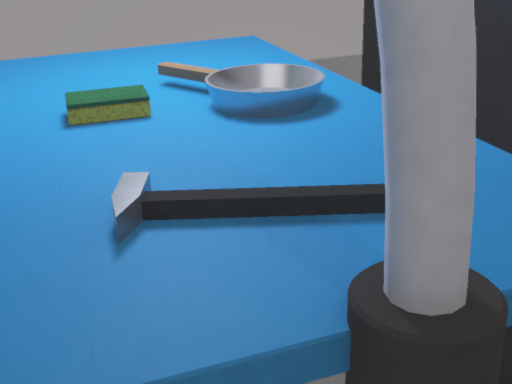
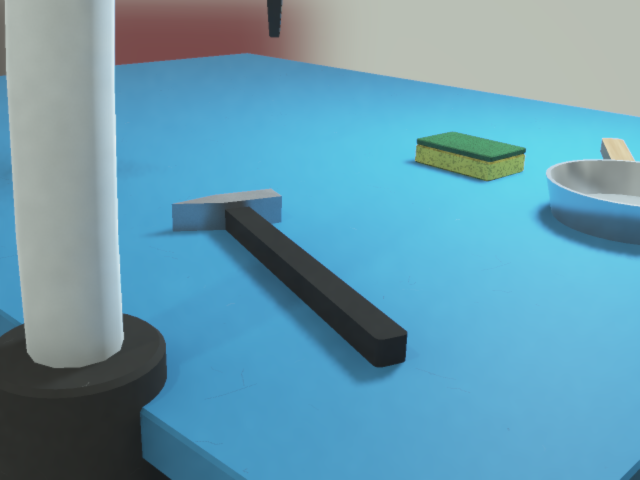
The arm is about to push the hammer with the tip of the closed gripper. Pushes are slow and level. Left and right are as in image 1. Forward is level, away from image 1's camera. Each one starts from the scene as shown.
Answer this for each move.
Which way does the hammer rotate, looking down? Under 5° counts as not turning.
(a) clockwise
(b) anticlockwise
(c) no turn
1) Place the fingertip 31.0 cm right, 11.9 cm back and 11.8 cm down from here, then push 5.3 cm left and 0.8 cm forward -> c
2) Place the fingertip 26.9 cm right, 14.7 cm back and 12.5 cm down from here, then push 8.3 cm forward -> b
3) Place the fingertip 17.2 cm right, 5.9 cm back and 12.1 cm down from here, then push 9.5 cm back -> a
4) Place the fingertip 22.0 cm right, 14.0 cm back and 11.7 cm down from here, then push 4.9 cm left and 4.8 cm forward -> b
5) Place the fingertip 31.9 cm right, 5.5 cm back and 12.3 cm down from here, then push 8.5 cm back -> a
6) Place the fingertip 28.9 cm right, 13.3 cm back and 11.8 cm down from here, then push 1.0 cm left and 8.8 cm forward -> b
